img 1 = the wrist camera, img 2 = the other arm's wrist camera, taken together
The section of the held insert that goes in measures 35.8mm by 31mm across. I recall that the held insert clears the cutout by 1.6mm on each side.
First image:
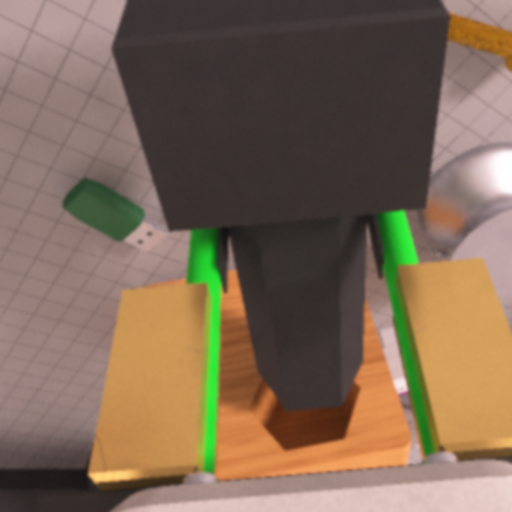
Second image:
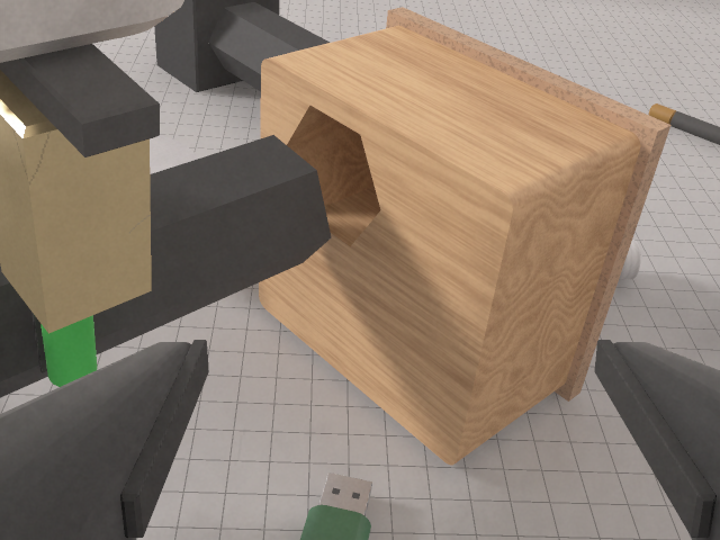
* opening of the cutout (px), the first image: (305, 398)
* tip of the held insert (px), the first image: (310, 366)
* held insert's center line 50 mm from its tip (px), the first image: (301, 269)
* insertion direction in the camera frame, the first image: [0.07, 0.69, 0.72]
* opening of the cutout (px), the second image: (330, 177)
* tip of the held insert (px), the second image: (288, 200)
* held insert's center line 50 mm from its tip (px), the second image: (117, 266)
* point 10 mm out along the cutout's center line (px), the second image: (301, 188)
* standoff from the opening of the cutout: 11.4 mm
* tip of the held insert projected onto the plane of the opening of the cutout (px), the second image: (321, 187)
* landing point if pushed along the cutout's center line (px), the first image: (311, 384)

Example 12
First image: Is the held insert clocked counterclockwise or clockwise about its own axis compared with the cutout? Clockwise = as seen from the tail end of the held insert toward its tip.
clockwise

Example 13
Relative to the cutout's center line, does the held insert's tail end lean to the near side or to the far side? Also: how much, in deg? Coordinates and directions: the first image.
0 degrees

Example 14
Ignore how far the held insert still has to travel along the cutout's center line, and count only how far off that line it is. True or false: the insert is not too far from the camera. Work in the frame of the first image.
False

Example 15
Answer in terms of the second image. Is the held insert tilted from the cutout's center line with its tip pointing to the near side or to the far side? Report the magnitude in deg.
0 degrees
